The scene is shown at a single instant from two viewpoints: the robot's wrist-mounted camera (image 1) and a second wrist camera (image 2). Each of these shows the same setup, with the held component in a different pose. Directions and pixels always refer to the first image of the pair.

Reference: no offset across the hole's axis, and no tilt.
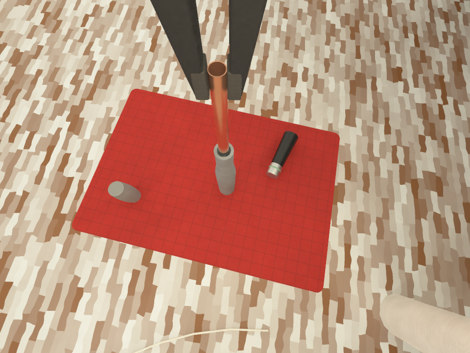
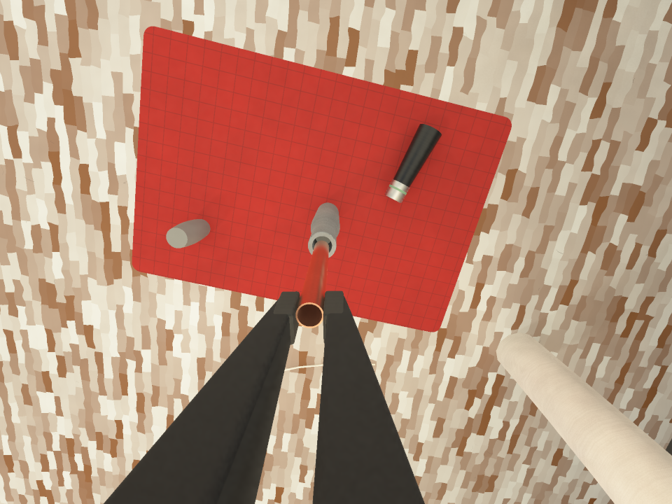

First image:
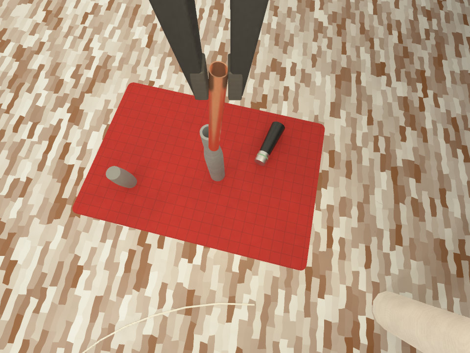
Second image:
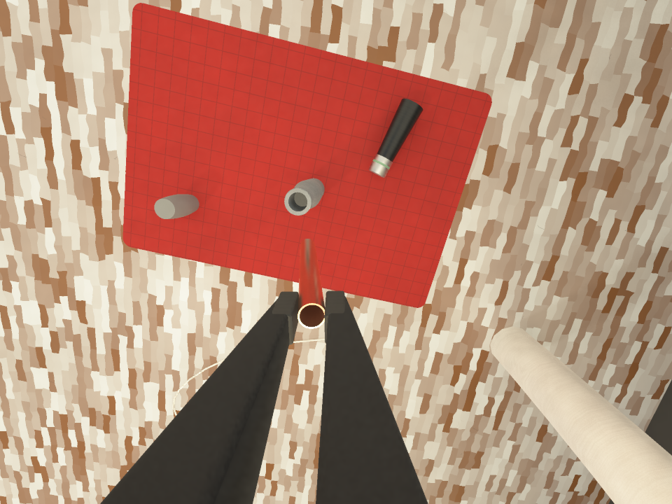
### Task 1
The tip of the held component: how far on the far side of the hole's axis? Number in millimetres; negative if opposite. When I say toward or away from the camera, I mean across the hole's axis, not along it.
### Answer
-26.8
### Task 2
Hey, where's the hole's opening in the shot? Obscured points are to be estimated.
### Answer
[208, 131]
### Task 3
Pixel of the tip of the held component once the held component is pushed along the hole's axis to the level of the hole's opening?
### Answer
[215, 155]

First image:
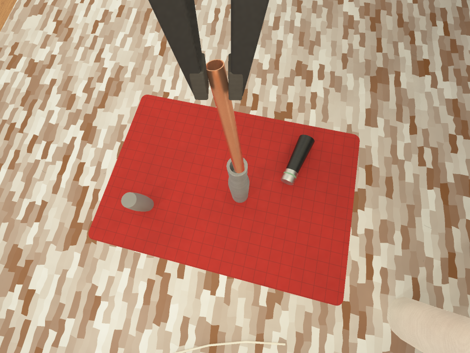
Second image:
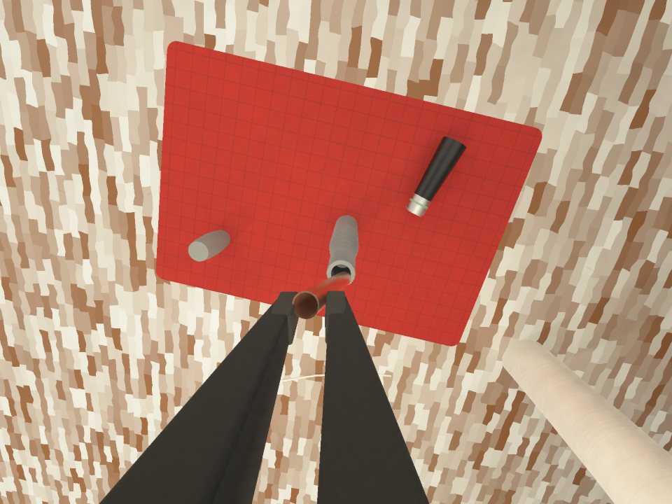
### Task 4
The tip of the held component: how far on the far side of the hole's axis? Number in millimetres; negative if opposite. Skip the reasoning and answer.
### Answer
-3.0
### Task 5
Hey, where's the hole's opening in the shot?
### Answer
[237, 165]
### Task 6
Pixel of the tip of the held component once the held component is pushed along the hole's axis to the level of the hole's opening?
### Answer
[239, 169]

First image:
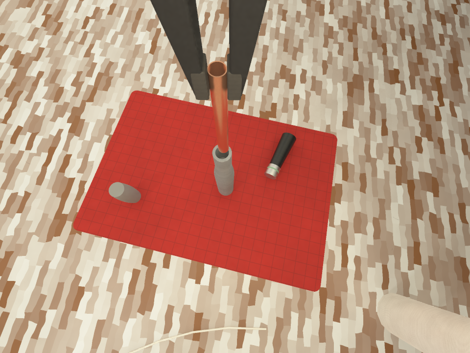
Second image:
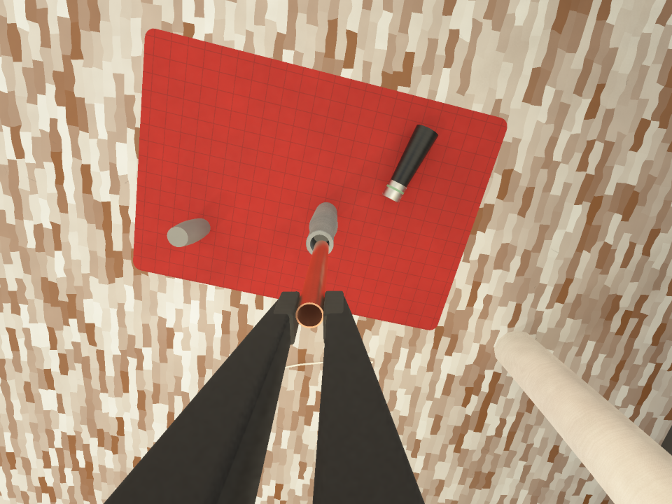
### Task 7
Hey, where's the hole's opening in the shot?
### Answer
[222, 152]
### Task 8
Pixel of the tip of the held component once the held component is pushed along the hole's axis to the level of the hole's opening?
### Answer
[223, 152]

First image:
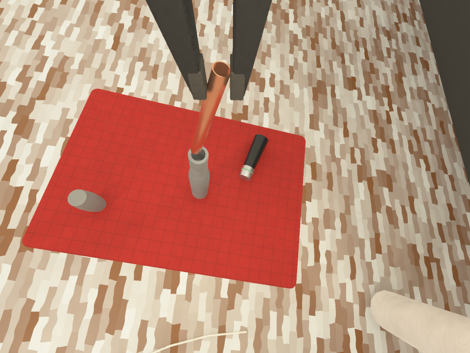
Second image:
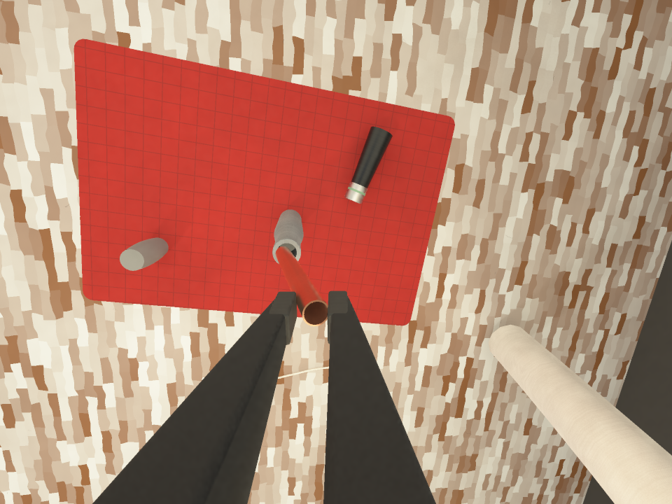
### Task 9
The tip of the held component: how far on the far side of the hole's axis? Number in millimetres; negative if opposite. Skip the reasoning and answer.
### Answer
1.6
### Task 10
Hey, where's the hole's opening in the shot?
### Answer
[198, 154]
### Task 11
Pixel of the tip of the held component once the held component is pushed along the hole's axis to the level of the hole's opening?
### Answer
[196, 152]
